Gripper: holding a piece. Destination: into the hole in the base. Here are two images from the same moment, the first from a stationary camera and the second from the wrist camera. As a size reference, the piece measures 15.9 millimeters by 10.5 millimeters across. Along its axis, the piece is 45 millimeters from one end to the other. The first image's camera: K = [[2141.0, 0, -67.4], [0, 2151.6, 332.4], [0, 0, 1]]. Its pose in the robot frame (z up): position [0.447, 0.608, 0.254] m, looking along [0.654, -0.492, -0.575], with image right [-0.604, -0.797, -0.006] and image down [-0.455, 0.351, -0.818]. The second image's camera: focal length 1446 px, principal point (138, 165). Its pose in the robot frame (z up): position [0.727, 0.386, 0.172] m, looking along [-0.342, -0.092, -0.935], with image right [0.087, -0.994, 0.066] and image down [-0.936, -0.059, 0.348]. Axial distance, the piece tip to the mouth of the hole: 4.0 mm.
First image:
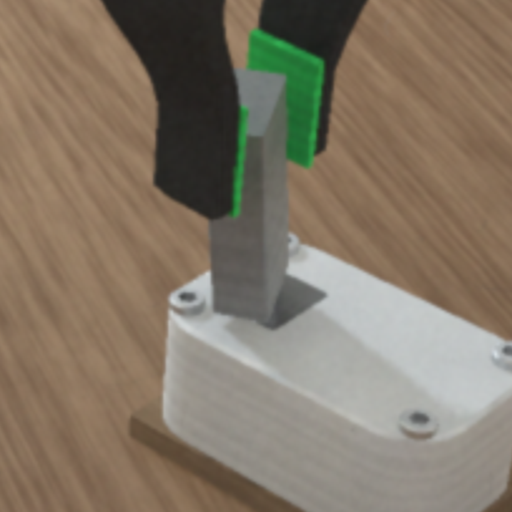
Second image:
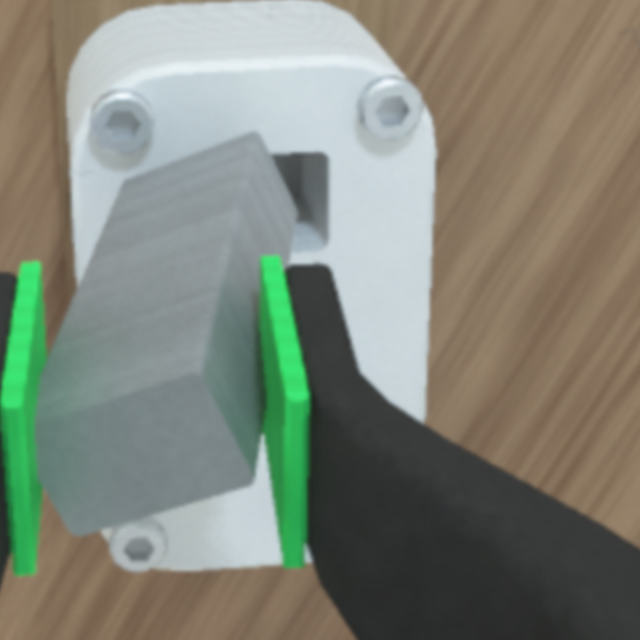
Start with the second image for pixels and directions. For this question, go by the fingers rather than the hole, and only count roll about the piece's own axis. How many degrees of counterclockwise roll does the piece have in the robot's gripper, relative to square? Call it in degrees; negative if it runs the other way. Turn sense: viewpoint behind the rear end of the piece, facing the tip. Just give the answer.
+25
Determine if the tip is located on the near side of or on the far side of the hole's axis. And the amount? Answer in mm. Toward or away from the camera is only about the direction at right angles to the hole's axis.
Near side, 4.0 mm
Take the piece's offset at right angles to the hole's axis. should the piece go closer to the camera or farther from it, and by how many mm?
farther from the camera, 4.0 mm
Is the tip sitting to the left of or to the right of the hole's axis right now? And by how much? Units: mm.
Left, 3.9 mm
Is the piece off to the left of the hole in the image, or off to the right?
It's off to the left.
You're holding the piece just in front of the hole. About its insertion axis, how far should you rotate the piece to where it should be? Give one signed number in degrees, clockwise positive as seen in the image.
+24°
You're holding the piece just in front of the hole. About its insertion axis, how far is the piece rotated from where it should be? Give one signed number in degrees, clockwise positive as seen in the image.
-24°
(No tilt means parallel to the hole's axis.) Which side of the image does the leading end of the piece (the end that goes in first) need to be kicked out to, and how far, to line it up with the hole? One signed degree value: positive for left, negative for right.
14°
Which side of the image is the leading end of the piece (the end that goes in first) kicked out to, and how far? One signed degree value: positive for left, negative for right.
-14°
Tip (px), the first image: (251, 287)
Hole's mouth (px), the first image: (277, 300)
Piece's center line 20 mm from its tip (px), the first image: (248, 209)
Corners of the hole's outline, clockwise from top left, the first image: (223, 306), (281, 270), (330, 294), (273, 331)
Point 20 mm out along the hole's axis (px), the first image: (286, 208)
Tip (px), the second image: (209, 198)
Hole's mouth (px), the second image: (250, 205)
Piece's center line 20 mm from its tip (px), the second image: (181, 293)
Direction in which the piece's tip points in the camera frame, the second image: [0.17, -0.41, 0.90]
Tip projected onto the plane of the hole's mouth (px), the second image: (204, 185)
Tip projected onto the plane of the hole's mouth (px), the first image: (249, 304)
